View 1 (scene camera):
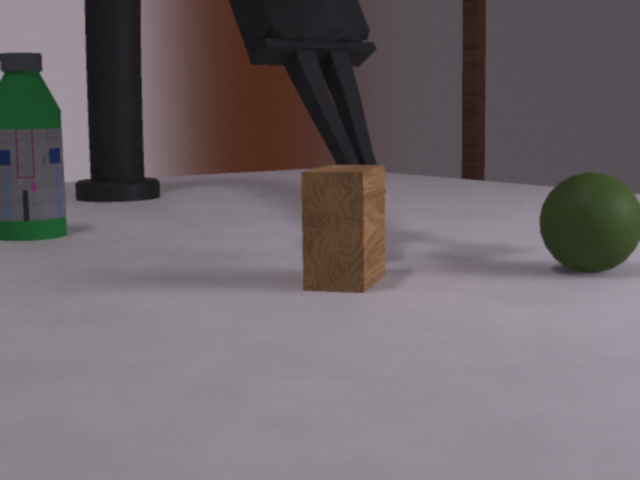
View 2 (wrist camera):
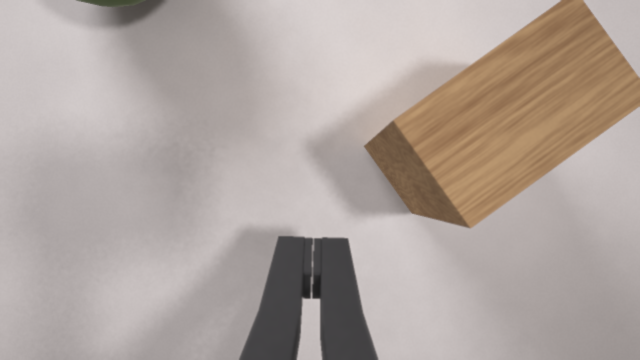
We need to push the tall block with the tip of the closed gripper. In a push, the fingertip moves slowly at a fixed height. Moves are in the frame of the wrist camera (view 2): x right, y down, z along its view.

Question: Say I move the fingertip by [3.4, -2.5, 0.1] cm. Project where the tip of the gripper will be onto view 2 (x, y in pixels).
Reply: [429, 164]

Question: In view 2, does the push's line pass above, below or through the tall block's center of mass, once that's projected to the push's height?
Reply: Through it

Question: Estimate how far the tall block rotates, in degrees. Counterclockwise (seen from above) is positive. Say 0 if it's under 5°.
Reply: 0

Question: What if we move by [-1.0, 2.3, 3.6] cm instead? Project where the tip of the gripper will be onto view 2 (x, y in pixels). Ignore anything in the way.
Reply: [288, 295]

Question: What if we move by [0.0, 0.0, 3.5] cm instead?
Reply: [314, 234]
